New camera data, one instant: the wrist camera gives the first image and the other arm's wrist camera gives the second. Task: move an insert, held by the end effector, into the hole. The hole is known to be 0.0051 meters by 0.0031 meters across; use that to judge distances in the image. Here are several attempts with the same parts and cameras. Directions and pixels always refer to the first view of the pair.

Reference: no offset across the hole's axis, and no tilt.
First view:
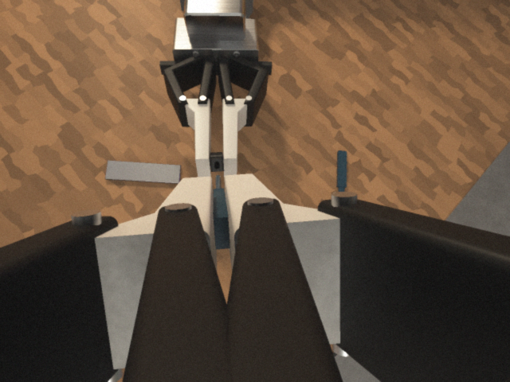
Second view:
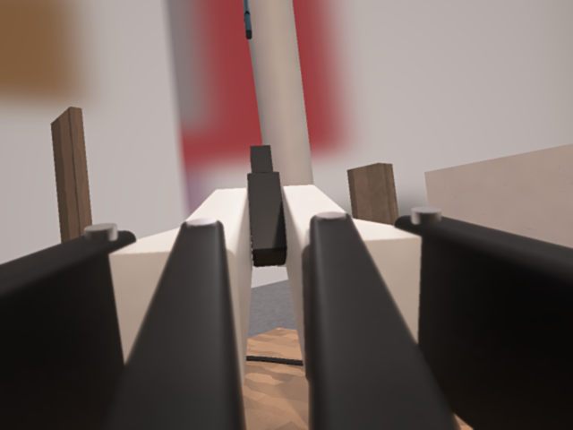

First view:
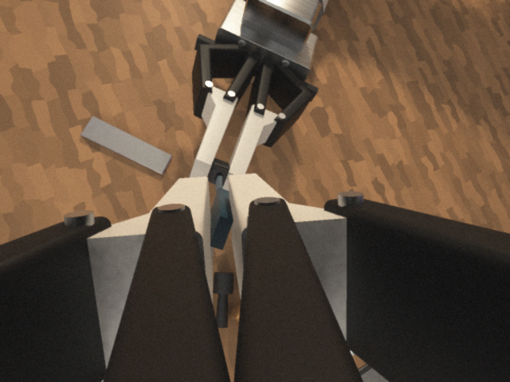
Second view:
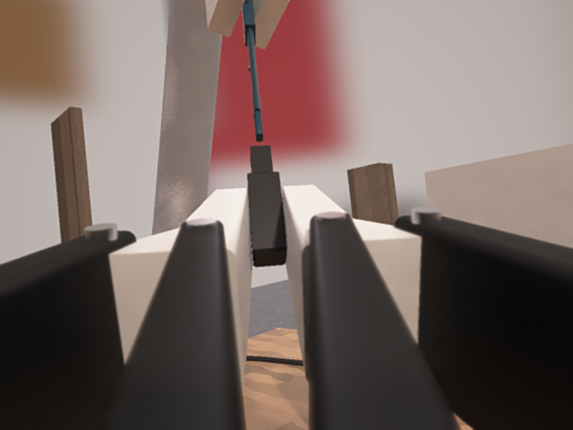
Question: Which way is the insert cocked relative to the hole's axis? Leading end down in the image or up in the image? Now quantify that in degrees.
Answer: 0.1° down

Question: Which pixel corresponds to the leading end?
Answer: (218, 179)

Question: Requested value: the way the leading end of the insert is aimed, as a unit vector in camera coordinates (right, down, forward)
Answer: [-0.11, -0.19, 0.98]
